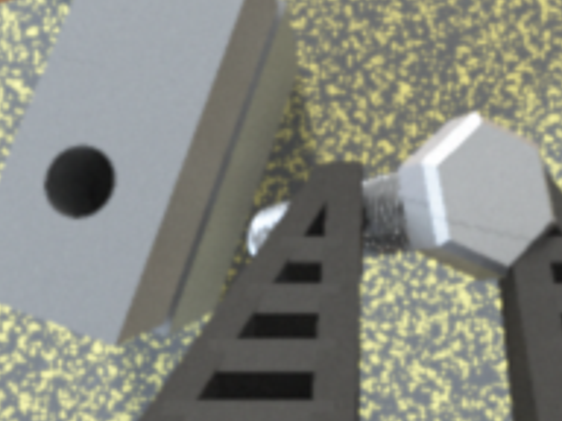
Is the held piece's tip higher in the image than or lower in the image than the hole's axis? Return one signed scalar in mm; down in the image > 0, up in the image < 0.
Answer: 7
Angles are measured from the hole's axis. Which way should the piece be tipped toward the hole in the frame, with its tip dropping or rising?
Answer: rising
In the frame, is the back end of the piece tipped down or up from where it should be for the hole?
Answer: up
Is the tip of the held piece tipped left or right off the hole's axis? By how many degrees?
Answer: Left, 23.5 degrees
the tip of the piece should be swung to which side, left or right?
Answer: right
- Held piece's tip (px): x=277, y=238
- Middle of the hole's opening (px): x=80, y=181
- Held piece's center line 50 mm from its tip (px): x=475, y=196
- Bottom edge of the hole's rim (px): x=77, y=218
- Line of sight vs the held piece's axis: 21.6 degrees
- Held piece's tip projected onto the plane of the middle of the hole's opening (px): x=280, y=239
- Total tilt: 23.9 degrees
